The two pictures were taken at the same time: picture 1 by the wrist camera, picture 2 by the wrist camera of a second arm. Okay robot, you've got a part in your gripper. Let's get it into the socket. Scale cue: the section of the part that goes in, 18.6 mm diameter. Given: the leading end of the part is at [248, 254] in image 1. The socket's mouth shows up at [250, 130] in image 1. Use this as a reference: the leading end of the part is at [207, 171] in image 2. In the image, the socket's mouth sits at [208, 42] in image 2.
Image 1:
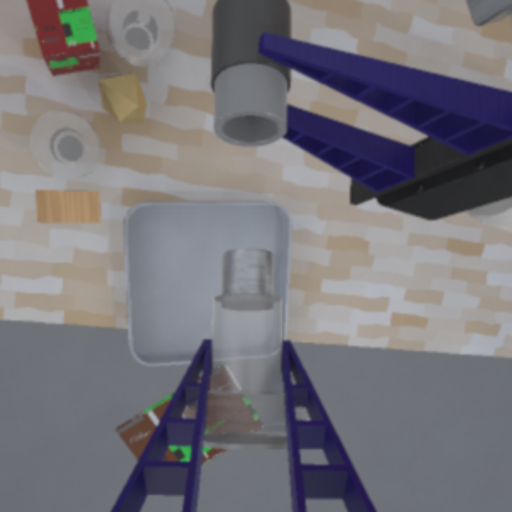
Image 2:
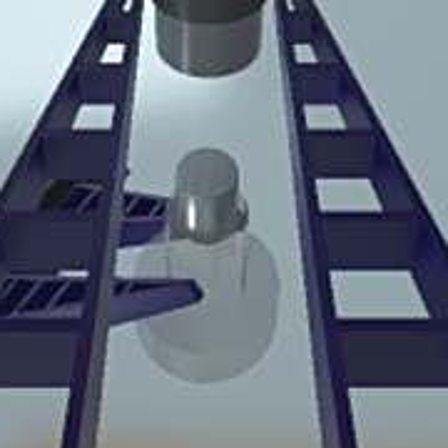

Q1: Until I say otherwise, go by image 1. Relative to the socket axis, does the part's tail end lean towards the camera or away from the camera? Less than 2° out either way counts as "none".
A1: none

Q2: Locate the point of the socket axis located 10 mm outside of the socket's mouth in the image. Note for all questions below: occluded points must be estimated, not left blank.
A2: [249, 156]

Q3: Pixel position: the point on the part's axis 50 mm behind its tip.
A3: [246, 393]

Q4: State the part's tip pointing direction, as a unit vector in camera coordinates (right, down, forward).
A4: [0.02, -0.99, 0.11]

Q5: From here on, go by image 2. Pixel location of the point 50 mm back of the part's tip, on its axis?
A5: [206, 281]

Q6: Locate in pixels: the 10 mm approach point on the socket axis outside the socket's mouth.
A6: [208, 72]

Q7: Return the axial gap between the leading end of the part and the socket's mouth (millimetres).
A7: 46.9 mm

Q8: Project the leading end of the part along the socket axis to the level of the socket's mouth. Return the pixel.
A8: [208, 42]

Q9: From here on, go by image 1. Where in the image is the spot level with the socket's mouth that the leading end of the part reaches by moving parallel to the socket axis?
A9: [250, 130]
